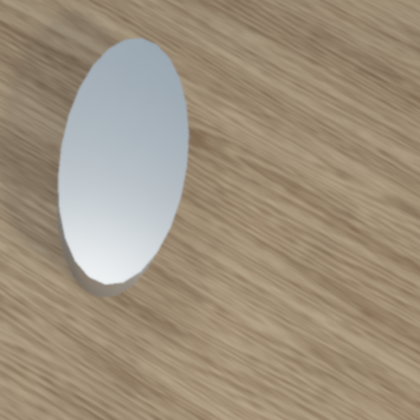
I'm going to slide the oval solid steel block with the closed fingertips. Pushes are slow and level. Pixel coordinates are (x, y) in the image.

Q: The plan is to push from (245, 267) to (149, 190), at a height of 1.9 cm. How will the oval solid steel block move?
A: It slides along with almost no turn.
